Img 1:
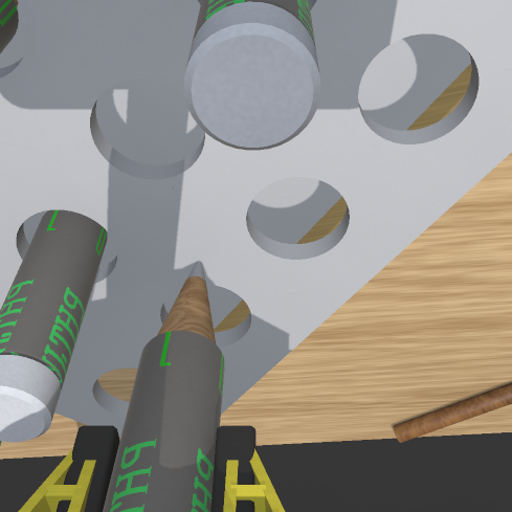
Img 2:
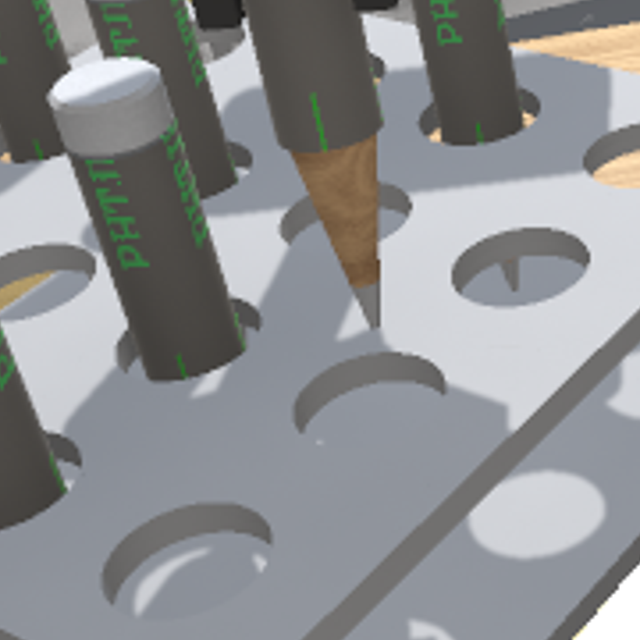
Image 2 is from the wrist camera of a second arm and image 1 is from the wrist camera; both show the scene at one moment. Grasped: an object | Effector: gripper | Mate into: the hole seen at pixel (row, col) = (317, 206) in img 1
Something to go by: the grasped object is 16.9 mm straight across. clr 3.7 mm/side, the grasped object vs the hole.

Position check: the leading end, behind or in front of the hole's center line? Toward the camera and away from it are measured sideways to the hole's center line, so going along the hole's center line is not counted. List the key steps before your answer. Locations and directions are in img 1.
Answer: Img 1: leading end at (198, 263), hole at (206, 317)
Img 2: leading end at (375, 327), hole at (369, 398)
Let g be the gap along the axis, d the offset away from img 1's camera, and s the offset to the right in img 1
s ≈ -3.4 mm
In img 1 it looks -13.1 mm out along the axis: 0.72 g + 0.7 d + 0.01 s = -13.1
In img 2 it looks 11.4 mm out along the axis: 0.81 g - 0.55 d - 0.22 s = 11.4
Solving: g = 0.3 mm, d = -19.0 mm
So: in front
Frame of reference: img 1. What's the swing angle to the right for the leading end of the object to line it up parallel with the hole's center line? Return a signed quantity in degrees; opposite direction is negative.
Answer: -1
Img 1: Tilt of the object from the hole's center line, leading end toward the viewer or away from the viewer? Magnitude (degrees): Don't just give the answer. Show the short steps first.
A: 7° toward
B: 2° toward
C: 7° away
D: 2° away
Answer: If it were straight, the object would be seen about 41° from end-on
It's seen about 34° from end-on
Its tail end leans 41 - 34 = 7° toward the viewer, so its leading end points away from the viewer
So: C
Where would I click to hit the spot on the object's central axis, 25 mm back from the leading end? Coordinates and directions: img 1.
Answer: (188, 328)
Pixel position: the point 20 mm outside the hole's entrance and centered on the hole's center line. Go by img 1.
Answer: (200, 376)
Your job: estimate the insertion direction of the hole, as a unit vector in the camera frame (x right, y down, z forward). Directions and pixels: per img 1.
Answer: [0.00, -0.63, 0.78]
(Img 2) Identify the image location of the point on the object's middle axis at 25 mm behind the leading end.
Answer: (344, 192)
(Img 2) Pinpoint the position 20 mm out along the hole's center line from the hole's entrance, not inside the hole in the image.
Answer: (342, 297)
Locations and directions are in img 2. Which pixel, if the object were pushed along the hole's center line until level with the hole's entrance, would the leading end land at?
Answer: (375, 328)
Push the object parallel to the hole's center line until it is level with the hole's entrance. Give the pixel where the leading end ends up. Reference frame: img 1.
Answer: (199, 263)
